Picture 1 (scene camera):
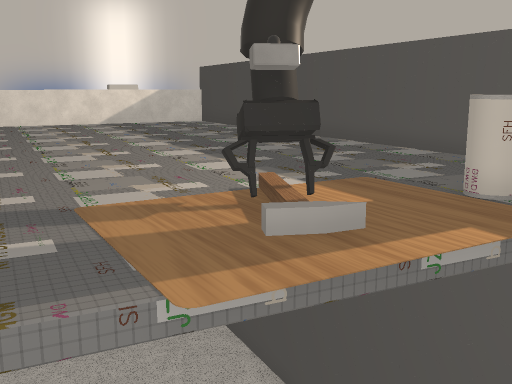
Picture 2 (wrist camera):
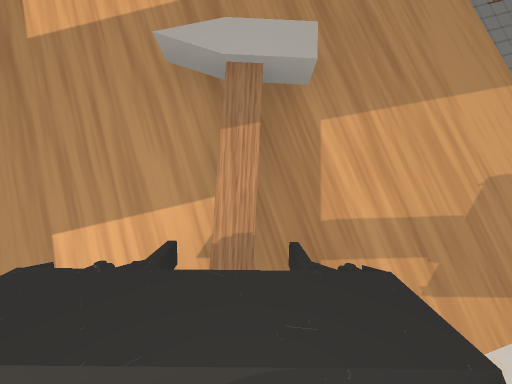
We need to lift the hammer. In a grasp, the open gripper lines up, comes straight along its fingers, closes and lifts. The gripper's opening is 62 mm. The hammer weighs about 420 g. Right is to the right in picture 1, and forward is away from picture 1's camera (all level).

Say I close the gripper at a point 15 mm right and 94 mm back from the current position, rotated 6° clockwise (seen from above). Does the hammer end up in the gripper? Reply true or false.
true
